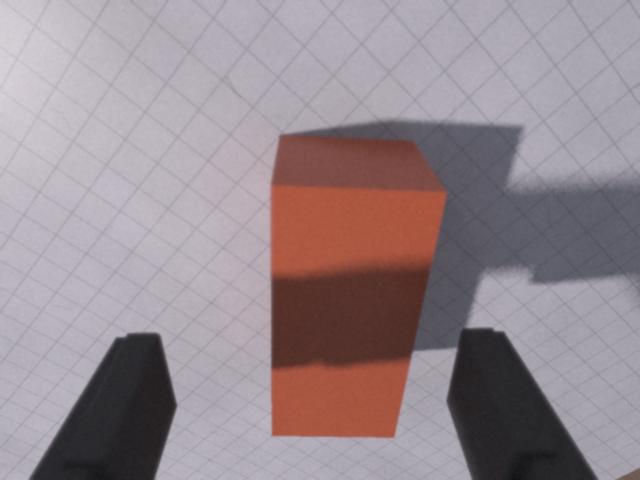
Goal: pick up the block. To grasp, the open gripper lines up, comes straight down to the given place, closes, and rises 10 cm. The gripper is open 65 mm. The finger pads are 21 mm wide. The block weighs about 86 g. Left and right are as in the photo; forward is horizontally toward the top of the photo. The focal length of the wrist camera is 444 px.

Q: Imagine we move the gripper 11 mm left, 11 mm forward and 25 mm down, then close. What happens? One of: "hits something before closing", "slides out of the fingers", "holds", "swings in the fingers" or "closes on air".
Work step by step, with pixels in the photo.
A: Open fingertips: (147, 271) and (392, 268)
Their height above the table: 18 mm
Way in: a finger hits the block at (431, 263).
Answer: hits something before closing

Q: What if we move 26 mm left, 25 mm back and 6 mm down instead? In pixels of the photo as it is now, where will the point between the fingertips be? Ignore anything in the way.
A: (217, 418)

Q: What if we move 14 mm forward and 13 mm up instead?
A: (312, 367)

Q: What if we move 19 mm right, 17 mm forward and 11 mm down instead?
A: (390, 279)
